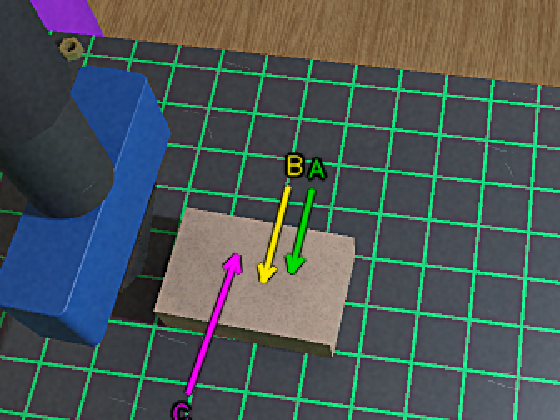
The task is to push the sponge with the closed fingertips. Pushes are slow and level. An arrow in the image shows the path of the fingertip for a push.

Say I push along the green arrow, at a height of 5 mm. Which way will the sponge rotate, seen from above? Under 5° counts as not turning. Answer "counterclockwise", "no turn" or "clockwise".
clockwise
